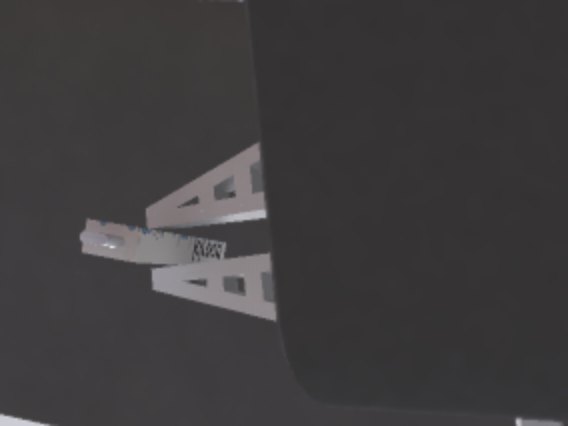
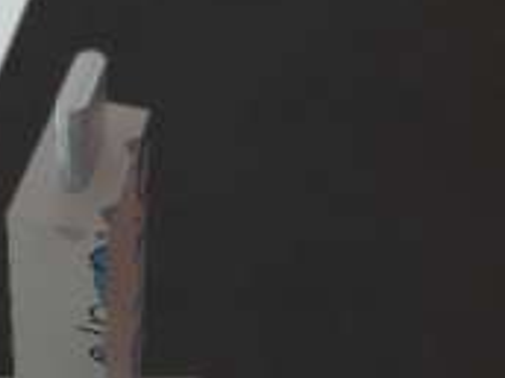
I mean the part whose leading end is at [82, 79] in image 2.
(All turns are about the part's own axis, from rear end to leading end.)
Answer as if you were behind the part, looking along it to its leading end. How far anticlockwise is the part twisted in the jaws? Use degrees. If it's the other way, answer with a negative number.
16.4
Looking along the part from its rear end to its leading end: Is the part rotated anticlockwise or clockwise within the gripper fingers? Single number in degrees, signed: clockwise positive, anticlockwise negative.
-16.4
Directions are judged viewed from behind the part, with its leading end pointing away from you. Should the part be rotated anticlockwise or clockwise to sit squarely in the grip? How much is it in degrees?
16.4 degrees clockwise
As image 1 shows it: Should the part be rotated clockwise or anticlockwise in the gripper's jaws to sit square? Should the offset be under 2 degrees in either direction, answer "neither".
Anticlockwise
